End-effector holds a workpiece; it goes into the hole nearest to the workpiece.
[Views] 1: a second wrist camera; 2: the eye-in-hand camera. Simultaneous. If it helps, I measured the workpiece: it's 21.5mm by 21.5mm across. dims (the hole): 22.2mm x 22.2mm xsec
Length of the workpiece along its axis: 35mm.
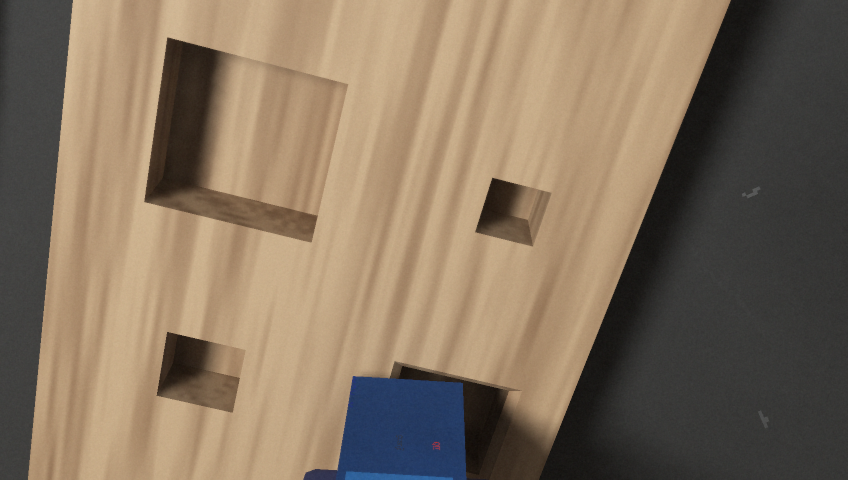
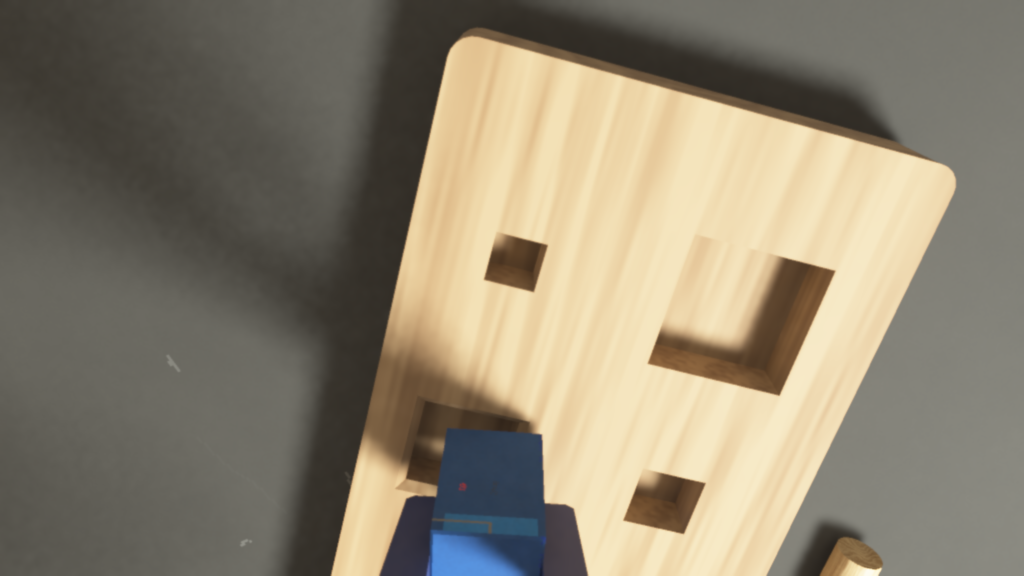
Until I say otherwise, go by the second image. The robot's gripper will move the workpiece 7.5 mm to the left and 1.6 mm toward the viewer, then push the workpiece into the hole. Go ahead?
Not yet. Roll the workpiece 11° clockwise, as seen from its back end. Then make that move, and slide it straight in.
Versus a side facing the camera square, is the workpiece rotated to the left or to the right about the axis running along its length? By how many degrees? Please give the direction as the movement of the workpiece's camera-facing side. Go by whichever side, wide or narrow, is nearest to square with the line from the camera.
0°
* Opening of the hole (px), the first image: [441, 427]
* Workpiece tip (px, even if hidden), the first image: [405, 423]
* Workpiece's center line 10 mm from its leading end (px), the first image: [403, 454]
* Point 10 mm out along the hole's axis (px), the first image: [441, 459]
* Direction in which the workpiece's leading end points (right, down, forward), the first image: [0.02, -0.40, 0.92]
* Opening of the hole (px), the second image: [460, 456]
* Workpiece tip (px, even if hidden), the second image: [492, 468]
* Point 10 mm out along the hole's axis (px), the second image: [457, 482]
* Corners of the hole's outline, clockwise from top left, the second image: [424, 405], [519, 427], [495, 504], [404, 484]
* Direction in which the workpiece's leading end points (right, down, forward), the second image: [0.02, -0.40, 0.92]
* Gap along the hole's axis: 1.7 mm
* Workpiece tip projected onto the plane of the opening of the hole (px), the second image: [492, 464]
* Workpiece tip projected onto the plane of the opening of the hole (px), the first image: [405, 418]
